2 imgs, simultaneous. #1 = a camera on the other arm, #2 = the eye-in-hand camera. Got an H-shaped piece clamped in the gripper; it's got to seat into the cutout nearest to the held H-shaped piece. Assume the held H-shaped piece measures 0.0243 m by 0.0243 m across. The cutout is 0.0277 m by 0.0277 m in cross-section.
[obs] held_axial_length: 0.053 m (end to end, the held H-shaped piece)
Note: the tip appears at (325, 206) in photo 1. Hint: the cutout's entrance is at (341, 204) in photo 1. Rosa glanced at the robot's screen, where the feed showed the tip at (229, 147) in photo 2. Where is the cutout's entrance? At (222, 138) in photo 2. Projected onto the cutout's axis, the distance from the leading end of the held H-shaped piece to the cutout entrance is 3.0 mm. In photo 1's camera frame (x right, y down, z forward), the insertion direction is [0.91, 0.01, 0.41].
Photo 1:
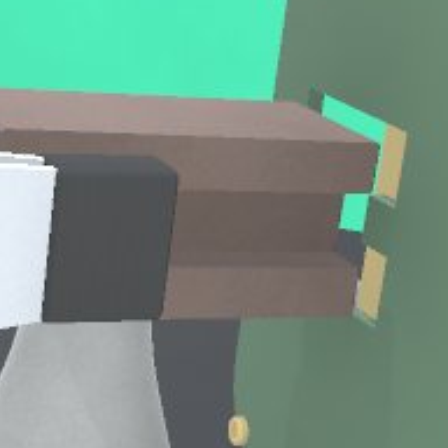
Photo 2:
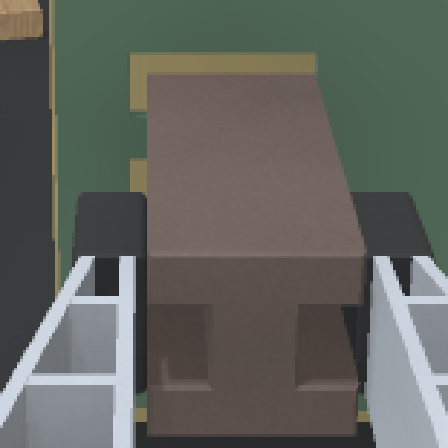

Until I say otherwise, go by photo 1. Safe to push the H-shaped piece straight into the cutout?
Yes. It's lined up and straight, so guide it straight in.
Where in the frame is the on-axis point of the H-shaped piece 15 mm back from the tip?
(229, 204)
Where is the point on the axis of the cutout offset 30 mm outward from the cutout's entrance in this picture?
(146, 201)
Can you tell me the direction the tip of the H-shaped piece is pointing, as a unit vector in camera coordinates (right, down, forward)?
[0.91, 0.01, 0.41]
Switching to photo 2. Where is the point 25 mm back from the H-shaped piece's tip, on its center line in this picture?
(239, 229)
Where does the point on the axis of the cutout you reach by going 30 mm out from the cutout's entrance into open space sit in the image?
(233, 237)
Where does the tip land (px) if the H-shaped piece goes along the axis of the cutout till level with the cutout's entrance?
(228, 139)
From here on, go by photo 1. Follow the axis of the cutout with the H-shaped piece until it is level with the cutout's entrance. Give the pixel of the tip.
(344, 206)
